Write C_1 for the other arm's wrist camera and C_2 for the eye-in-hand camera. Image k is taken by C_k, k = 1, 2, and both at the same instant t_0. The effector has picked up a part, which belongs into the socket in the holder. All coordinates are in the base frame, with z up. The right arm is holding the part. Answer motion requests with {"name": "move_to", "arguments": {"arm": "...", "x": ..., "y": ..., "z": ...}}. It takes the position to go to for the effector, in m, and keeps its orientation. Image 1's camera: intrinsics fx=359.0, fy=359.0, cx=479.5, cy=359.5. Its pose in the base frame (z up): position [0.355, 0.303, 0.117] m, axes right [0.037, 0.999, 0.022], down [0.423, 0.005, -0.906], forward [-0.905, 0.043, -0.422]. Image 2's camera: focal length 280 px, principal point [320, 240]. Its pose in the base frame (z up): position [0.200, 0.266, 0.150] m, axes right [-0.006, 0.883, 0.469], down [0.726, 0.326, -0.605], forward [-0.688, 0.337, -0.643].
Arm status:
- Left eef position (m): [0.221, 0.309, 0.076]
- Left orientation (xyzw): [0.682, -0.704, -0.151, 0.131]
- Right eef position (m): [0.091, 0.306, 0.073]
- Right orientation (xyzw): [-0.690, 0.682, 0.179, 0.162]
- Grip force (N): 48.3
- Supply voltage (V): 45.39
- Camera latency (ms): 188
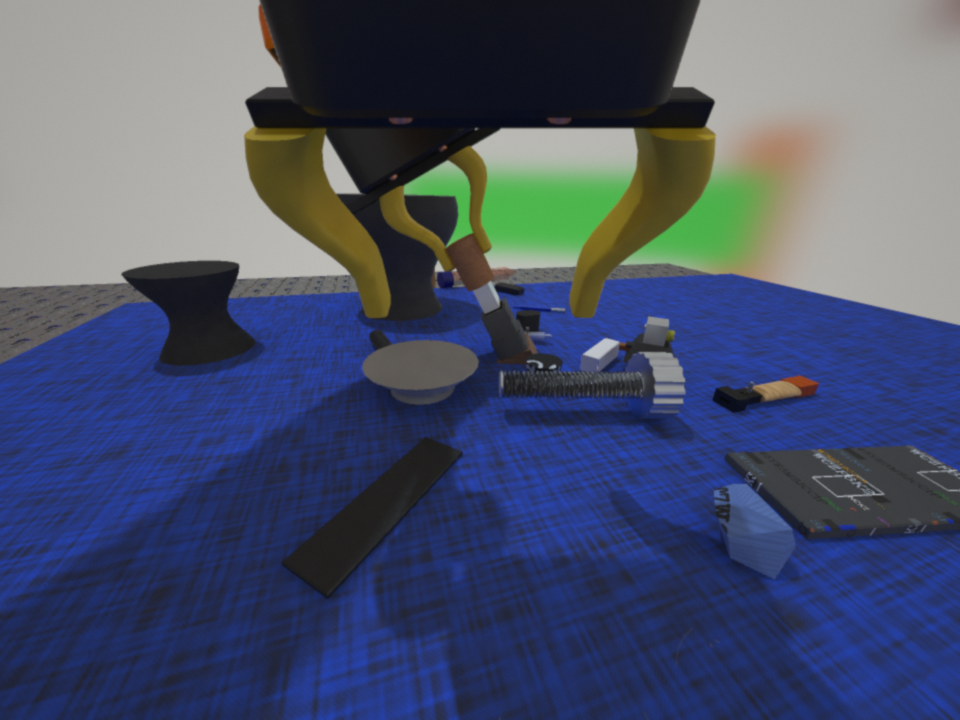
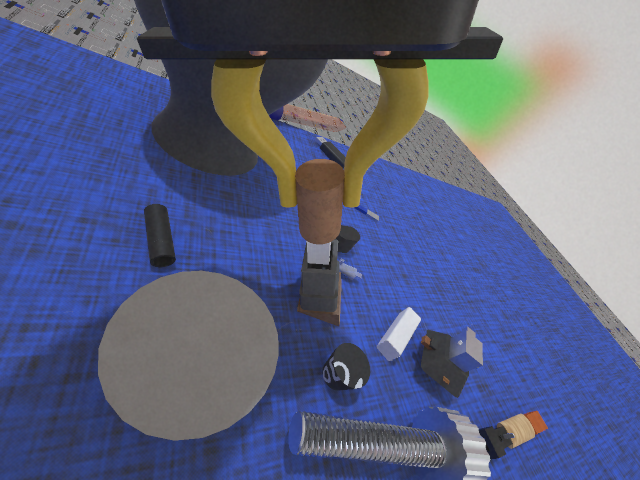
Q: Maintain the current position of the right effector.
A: {"name": "move_to", "arguments": {"arm": "right", "x": 0.091, "y": 0.306, "z": 0.073}}
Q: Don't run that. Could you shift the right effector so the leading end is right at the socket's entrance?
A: {"name": "move_to", "arguments": {"arm": "right", "x": 0.093, "y": 0.307, "z": 0.072}}
